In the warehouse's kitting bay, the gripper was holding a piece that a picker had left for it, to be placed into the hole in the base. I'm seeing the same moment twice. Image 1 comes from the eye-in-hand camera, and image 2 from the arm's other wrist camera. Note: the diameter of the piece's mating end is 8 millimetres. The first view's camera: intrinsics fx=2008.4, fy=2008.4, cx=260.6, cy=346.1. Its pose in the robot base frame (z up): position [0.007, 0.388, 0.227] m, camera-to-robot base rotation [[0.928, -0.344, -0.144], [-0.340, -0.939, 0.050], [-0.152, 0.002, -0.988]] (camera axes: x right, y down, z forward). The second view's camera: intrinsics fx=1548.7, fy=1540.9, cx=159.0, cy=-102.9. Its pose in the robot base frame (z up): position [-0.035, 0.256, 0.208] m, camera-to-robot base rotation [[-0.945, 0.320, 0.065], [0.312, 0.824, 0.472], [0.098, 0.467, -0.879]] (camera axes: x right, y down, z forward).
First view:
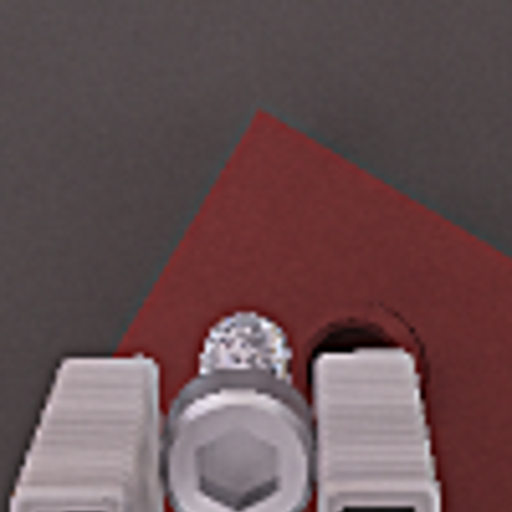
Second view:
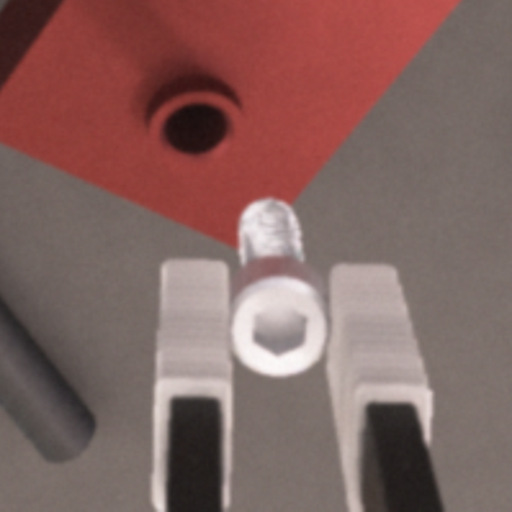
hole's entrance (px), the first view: (351, 373)
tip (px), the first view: (246, 353)
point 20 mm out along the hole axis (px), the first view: (328, 376)
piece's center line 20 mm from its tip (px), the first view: (241, 424)
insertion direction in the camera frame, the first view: [0.15, 0.00, 0.99]
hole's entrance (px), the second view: (196, 132)
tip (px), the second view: (268, 225)
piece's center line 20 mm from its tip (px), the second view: (275, 289)
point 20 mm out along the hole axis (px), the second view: (214, 221)
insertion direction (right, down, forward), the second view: [-0.10, -0.47, 0.88]
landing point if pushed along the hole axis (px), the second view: (248, 142)
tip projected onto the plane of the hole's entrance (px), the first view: (276, 352)

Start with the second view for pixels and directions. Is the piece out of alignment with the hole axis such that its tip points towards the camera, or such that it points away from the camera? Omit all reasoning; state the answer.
away

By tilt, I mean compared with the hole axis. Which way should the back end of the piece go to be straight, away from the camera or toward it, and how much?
Away from the camera, 18 degrees.

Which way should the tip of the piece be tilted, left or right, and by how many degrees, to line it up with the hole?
Left, 4 degrees

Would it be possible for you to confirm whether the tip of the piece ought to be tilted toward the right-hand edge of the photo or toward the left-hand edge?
It ought to be tilted toward the left-hand edge.

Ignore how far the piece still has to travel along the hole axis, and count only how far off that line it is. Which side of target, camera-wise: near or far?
Far.

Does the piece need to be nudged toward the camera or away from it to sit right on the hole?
Toward it

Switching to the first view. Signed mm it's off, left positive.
8 mm

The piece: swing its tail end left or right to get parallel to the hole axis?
left
